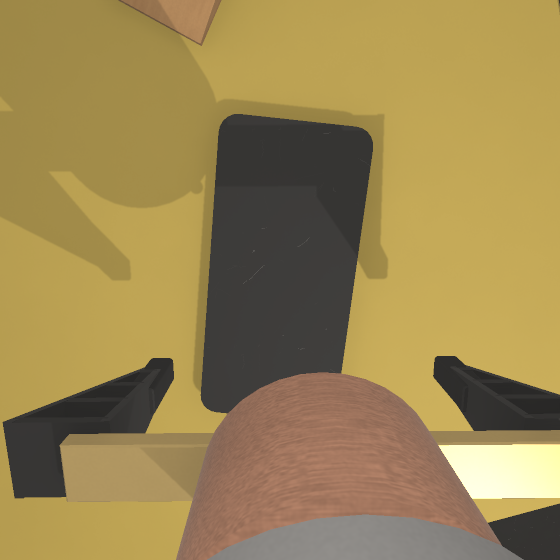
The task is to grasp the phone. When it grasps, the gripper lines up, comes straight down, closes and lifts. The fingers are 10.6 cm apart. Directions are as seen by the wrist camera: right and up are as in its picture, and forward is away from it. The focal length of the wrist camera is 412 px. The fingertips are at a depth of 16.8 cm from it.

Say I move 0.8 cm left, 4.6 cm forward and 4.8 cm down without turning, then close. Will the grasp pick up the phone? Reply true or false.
false

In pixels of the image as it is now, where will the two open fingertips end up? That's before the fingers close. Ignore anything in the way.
(180, 441) and (384, 440)

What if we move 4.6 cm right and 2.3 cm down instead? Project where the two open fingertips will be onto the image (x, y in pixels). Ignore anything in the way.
(286, 425) and (545, 423)

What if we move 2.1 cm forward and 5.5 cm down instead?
(185, 477) and (416, 475)

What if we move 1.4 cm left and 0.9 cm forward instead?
(146, 364) and (392, 362)

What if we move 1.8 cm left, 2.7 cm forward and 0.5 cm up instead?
(151, 347) and (374, 345)

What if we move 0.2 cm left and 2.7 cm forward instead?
(185, 356) and (408, 354)
